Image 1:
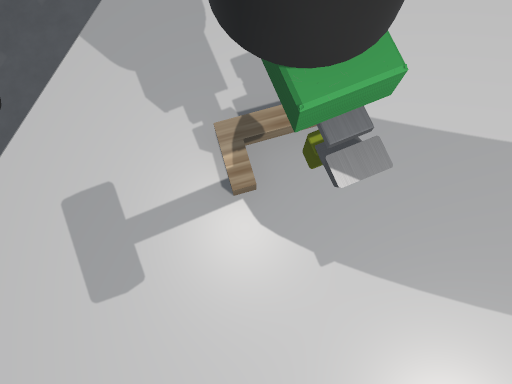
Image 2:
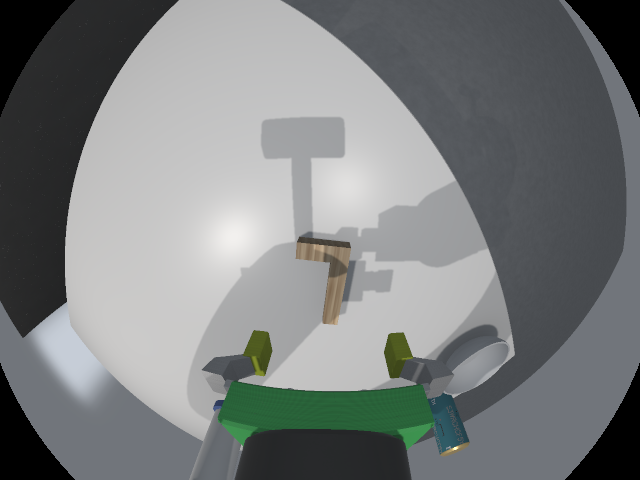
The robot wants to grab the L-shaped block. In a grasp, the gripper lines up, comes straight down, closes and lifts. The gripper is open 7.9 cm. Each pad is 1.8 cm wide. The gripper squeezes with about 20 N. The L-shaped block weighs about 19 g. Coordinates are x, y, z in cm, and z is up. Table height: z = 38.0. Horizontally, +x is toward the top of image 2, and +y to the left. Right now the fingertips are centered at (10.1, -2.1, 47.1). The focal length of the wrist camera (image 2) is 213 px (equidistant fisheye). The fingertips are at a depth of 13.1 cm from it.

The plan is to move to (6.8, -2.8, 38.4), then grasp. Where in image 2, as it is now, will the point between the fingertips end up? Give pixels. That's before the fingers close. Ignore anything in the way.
(335, 307)

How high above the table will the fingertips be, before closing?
0.4 cm

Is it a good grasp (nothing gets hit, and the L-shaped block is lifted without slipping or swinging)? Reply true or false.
true
